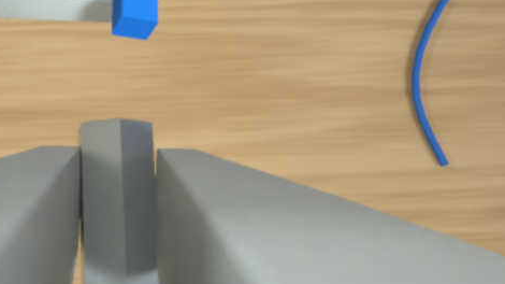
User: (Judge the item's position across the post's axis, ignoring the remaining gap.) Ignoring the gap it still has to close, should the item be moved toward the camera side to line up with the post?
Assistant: Yes
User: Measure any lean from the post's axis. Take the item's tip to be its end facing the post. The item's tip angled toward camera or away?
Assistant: toward
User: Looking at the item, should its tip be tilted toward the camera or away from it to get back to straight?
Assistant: away
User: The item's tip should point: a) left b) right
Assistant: b
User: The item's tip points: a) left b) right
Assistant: a
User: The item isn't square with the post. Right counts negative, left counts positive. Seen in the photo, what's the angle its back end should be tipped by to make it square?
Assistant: 3.3°
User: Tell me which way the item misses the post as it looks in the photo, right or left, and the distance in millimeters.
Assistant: Left, 3 millimeters
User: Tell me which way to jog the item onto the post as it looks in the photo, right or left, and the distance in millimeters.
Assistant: Right, 3 millimeters
